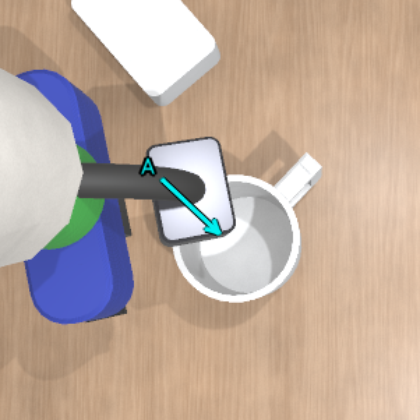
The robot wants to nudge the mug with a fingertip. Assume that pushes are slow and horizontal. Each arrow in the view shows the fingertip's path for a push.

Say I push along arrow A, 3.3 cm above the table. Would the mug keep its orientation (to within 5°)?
No
